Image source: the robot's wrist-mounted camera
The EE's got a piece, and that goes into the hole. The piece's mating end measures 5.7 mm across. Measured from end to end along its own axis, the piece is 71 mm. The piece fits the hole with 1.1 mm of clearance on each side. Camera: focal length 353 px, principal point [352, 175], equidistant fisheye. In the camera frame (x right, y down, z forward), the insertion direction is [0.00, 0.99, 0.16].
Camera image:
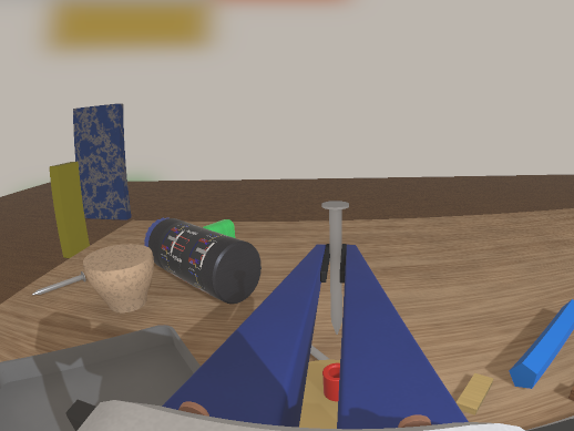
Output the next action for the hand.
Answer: Move the piece 27.6 mm towards the camera. Then slide it straight in.
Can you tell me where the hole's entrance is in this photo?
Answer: [337, 371]
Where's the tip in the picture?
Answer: [336, 334]
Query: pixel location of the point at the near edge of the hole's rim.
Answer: [337, 376]
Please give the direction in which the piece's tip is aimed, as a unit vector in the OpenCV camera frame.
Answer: [0.00, 0.99, 0.16]
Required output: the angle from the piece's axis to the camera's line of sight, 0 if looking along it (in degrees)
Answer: 55
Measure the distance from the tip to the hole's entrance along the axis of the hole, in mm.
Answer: 2.4
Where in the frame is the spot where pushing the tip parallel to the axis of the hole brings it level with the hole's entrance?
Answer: [337, 338]
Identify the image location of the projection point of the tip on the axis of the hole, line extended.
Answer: [337, 367]
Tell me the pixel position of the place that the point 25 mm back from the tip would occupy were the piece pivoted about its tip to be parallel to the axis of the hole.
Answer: [336, 293]
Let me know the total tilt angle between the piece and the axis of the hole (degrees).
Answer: 0
